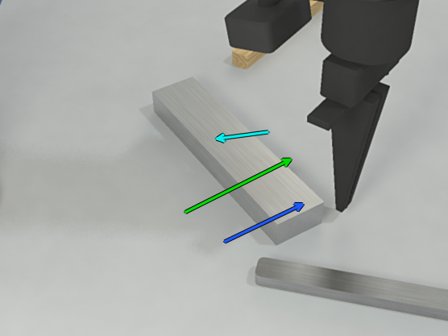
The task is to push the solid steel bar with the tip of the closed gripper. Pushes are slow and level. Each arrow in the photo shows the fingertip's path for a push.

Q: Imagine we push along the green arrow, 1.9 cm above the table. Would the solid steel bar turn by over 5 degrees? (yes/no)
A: yes
